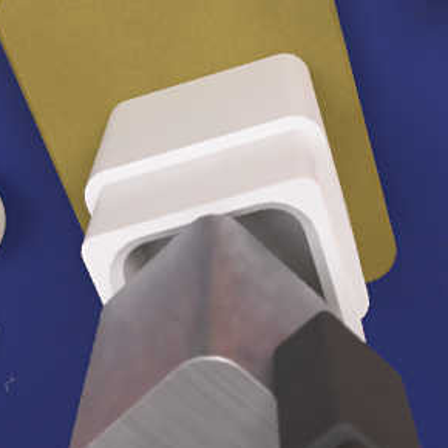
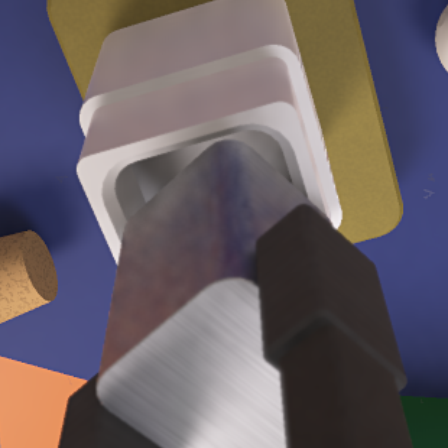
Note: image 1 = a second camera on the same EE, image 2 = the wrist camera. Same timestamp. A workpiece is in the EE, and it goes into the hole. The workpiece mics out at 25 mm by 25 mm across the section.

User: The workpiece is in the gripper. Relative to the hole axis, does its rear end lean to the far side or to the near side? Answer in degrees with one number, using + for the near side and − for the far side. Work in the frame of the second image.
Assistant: -1
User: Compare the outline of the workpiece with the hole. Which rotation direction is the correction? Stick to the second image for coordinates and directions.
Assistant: Clockwise
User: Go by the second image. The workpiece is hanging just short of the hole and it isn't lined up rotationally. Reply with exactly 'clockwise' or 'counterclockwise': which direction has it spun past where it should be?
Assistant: counterclockwise
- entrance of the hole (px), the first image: [231, 311]
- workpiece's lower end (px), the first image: [216, 318]
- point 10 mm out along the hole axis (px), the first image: [231, 350]
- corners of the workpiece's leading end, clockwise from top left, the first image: [87, 318], [214, 200], [343, 317], [217, 421]
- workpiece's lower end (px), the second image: [229, 234]
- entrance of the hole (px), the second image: [215, 225]
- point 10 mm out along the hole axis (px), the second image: [215, 260]
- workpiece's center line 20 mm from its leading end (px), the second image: [231, 314]
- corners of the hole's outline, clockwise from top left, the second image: [103, 175], [274, 126], [319, 271], [162, 312]
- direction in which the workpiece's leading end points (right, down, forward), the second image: [-0.02, -0.50, 0.87]
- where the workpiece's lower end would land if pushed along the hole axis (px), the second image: [229, 226]
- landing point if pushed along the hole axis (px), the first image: [216, 310]
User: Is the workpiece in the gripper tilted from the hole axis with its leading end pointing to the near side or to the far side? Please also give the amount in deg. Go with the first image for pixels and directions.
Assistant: 1° to the far side
